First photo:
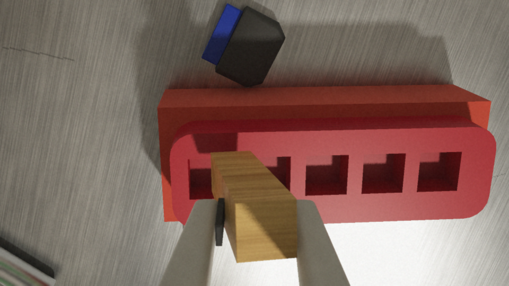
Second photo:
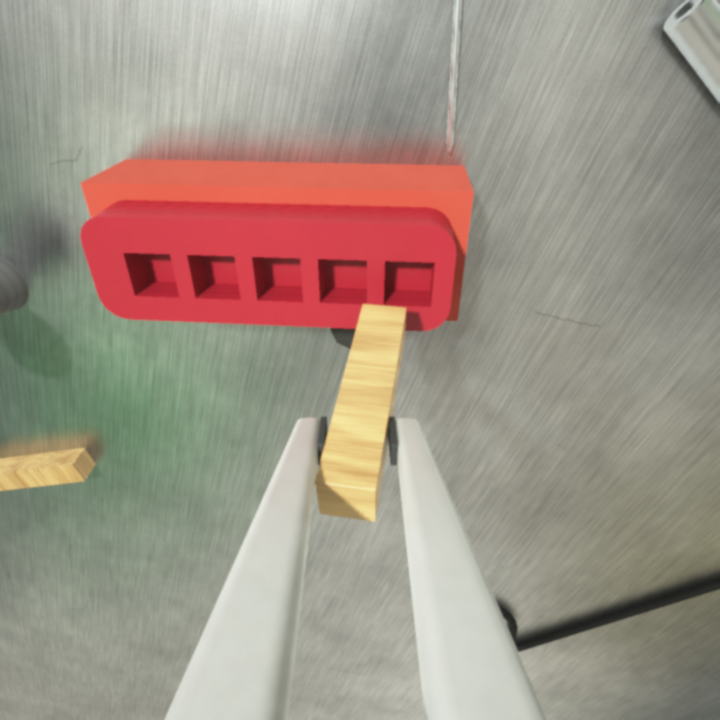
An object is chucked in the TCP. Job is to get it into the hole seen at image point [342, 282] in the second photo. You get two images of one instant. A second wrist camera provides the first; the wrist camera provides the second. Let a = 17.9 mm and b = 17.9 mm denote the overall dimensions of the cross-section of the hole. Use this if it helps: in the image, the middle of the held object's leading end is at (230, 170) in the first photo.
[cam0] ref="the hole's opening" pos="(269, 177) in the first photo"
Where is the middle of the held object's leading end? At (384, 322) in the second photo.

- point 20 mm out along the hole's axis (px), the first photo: (274, 196)
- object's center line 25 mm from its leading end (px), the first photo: (239, 185)
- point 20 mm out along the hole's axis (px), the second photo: (336, 308)
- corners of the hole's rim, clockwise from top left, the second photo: (317, 258), (367, 260), (366, 304), (319, 303)
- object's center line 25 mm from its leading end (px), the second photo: (373, 371)
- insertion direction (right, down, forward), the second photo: [0.08, -0.56, 0.83]
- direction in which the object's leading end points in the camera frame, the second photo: [0.17, -0.68, 0.71]
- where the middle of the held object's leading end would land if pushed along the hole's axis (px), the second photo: (385, 304)
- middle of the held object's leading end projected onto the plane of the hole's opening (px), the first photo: (229, 159)
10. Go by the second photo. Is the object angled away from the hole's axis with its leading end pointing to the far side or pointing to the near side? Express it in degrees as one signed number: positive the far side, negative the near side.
-10
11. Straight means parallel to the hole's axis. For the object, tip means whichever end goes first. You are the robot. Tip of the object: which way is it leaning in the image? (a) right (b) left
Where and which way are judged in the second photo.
a
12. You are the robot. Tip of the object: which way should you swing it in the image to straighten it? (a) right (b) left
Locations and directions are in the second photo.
b
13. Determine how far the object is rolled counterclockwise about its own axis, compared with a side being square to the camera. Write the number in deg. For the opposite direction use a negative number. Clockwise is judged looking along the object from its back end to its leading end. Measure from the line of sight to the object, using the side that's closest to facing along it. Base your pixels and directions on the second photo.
9
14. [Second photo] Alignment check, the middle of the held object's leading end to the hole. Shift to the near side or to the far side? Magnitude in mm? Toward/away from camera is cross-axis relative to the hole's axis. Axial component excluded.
6.3 mm to the near side
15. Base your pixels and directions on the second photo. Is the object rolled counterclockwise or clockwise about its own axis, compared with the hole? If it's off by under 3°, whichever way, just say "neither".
neither
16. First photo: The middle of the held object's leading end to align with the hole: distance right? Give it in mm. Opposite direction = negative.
14.4
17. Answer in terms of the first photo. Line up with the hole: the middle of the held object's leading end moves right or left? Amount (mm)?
14.4 mm right
